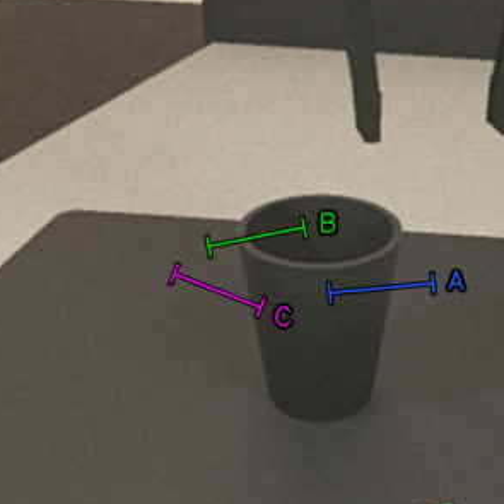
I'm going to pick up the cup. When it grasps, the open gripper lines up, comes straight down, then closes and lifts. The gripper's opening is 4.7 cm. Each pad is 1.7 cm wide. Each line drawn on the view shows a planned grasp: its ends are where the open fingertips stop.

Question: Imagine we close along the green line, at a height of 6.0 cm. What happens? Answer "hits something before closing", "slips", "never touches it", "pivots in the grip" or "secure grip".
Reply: never touches it
